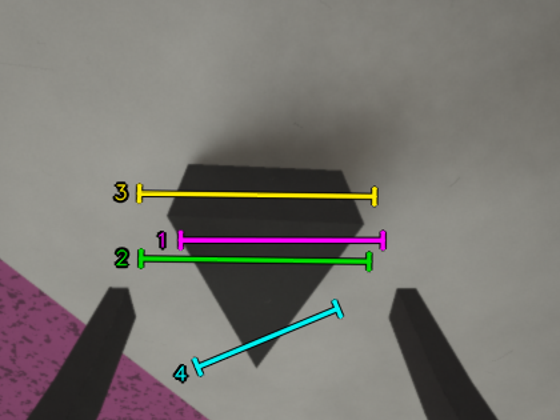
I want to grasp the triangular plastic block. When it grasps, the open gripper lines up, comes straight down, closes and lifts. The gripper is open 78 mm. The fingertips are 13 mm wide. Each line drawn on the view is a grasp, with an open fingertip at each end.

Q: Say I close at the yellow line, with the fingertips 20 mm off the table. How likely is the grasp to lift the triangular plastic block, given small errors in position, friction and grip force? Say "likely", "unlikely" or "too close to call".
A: likely
